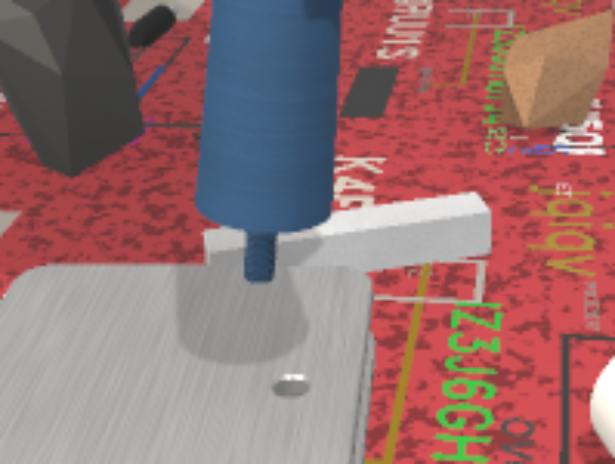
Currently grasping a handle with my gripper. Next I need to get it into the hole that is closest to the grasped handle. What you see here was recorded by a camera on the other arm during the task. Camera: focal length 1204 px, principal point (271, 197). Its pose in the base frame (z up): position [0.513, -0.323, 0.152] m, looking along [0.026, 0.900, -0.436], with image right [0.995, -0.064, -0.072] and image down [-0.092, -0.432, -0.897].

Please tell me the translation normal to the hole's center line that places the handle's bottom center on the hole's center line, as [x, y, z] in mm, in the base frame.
[4.3, -5.9, 0.0]
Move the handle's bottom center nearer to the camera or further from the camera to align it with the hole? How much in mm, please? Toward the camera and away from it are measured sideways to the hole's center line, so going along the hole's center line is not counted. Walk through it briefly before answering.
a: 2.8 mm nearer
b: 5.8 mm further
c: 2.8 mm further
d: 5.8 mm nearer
Bottom at (258, 277), hole at (291, 386)
Gap along the axis ≈ 21.1 mm
Pushed straight in, it lands at (267, 370)
Its miss has a component of 17.3 px further from the camera
Scale that way ≈ 2.96 px/mm
Offset = 17.3 / 2.96 = 5.8 mm
Final answer: d
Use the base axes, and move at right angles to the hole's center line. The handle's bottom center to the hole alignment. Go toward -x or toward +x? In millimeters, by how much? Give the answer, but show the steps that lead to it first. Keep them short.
Move to the right ≈ 4.4 mm, along [1.00, -0.02, 0.00]
Move further from the camera ≈ -5.8 mm, along [0.02, 1.00, 0.00]
x: 4.4 × 1.0 + -5.8 × 0.02 = 4.3 mm
Final answer: 4.3 mm +x
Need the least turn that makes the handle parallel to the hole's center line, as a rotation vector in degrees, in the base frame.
[2, -8, 0]
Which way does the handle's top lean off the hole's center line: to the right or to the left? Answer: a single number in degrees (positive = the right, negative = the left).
8
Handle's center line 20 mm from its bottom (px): (265, 178)
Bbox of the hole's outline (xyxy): [273, 376, 308, 396]
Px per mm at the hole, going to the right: 5.2
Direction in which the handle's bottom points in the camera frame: [-0.07, 0.92, 0.40]
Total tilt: 8 deg
